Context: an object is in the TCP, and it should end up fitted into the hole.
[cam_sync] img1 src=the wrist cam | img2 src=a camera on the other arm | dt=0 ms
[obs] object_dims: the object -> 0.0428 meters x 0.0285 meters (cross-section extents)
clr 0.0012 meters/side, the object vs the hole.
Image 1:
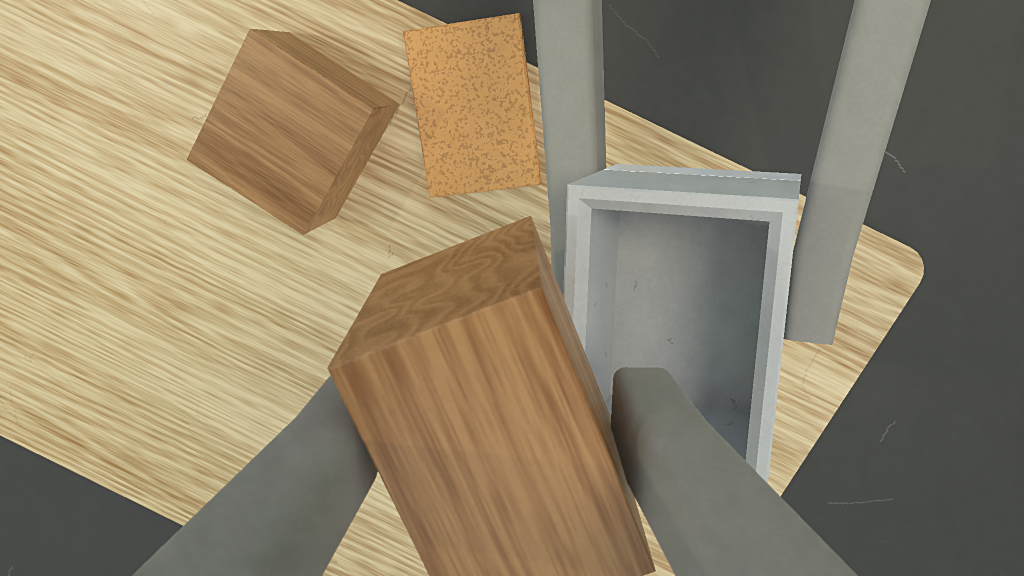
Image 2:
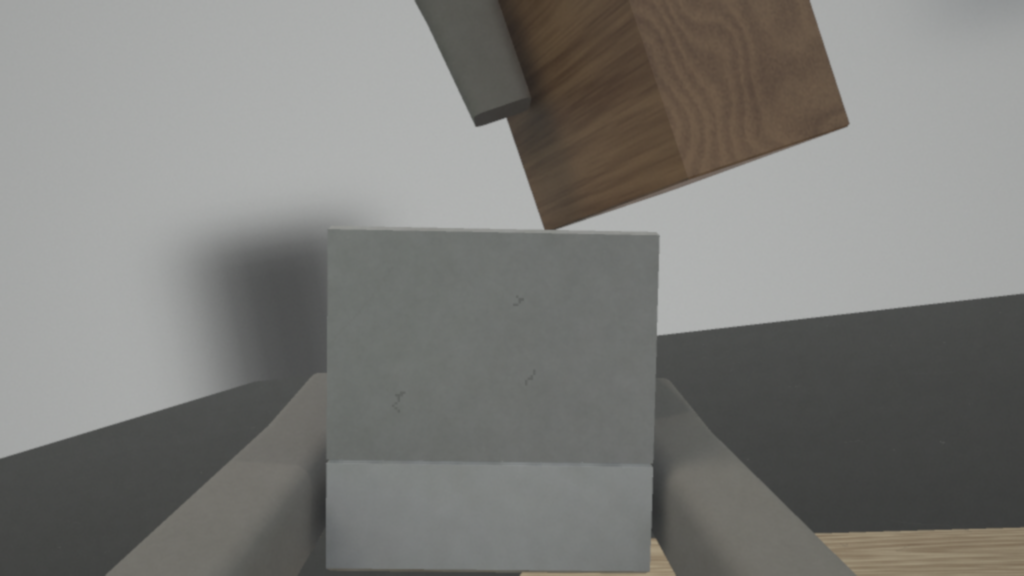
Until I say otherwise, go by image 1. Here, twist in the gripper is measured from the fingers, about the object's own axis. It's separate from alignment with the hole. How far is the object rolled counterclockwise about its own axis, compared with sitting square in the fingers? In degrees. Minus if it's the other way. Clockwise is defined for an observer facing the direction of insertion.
22

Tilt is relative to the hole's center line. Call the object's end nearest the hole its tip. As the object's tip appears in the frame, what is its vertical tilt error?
Tip tilted up

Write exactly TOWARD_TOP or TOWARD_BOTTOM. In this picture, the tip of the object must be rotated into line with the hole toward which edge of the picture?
TOWARD_BOTTOM

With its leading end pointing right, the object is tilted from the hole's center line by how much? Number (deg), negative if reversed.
-20

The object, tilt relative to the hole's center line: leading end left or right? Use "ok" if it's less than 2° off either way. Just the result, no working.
Left
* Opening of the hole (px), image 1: [666, 341]
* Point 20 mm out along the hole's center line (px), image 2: [496, 97]
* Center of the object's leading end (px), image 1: [500, 350]
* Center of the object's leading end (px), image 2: [680, 185]
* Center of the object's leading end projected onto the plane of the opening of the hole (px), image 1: [514, 338]
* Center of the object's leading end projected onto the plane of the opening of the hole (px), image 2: [679, 235]

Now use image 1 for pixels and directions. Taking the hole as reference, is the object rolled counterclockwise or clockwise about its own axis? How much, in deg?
Counterclockwise, 22°

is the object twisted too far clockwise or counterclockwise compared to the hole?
counterclockwise
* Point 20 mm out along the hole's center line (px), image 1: [646, 378]
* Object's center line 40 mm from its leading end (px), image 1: [498, 453]
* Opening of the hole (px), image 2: [494, 231]
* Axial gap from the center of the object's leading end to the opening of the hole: 7.7 mm
